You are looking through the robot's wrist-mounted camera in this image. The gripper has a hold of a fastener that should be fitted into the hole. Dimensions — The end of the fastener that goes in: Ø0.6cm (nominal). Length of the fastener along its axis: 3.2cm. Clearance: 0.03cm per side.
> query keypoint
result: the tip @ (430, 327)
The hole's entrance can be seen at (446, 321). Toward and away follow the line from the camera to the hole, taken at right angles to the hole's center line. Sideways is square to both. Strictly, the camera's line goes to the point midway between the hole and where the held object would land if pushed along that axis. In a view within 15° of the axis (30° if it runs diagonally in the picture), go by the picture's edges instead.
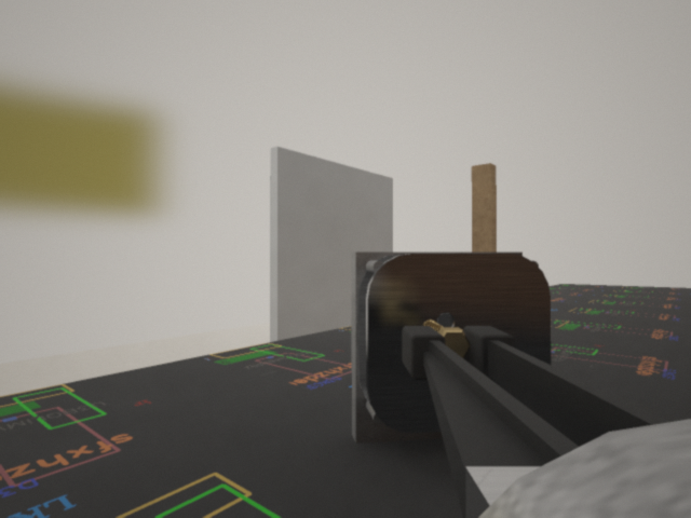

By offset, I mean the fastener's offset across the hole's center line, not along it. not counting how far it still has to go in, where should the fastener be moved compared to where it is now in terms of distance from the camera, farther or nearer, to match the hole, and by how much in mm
farther, 9 mm
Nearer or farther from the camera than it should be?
nearer
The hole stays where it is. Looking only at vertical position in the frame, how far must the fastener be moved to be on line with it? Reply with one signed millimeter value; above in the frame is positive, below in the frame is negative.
+4 mm
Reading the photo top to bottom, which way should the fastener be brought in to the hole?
Toward the top
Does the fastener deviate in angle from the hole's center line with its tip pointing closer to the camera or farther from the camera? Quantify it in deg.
farther, 6°
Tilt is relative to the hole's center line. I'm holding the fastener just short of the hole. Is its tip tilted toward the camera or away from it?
Away from the camera.
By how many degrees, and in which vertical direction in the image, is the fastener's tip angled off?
3° up
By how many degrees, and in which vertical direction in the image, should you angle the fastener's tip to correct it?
3° down
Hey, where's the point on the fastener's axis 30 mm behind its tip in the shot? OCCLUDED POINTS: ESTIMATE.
(452, 344)
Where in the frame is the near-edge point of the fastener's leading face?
(423, 324)
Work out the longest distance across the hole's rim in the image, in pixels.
16 px
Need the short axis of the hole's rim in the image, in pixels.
15 px
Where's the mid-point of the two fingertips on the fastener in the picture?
(447, 345)
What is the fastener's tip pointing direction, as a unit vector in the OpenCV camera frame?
[0.00, 0.00, 1.00]
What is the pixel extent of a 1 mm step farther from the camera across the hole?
2.4
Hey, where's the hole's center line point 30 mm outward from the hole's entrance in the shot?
(481, 335)
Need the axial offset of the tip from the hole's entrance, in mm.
10 mm
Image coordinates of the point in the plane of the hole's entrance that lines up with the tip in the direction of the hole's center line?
(421, 323)
